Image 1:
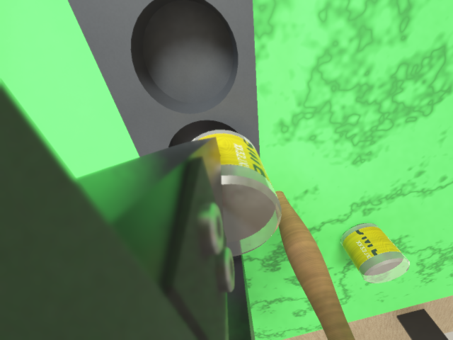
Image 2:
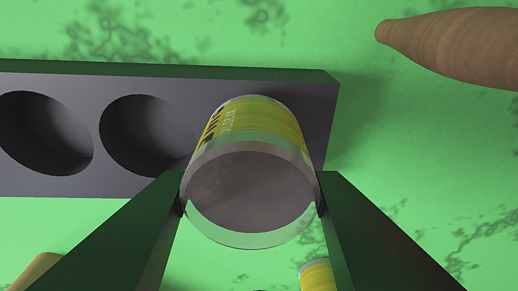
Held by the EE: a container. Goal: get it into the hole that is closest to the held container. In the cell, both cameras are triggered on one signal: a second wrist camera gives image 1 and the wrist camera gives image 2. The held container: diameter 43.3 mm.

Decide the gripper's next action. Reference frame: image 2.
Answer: Shift the container 7 mm away from the camera. Then push it straight in.
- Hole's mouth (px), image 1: (208, 158)
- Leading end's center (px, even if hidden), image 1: (220, 164)
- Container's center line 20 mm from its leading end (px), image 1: (222, 186)
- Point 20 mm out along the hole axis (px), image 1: (208, 178)
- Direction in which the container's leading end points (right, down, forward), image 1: [-0.08, -0.54, 0.84]
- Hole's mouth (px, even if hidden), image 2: (251, 142)
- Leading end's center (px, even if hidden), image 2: (253, 138)
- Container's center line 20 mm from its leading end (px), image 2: (252, 162)
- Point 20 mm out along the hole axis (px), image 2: (251, 164)
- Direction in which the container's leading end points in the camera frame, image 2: [0.01, -0.48, 0.88]
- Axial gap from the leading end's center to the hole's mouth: 9 mm
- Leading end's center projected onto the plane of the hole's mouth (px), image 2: (253, 130)
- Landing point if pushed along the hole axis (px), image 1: (219, 157)
